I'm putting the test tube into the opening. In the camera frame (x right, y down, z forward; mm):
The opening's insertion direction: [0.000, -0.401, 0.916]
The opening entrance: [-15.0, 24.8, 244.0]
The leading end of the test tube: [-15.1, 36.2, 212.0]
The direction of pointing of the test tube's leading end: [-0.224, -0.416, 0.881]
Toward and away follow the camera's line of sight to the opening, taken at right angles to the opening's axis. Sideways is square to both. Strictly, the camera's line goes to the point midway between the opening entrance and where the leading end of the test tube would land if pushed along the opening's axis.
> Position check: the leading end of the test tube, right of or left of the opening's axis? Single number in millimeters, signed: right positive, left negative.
-0.4
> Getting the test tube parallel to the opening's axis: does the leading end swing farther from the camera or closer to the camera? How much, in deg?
0.1° closer
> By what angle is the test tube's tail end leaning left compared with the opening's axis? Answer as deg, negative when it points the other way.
-13.0
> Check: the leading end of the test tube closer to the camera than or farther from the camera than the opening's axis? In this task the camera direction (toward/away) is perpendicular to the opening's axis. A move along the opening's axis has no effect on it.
closer
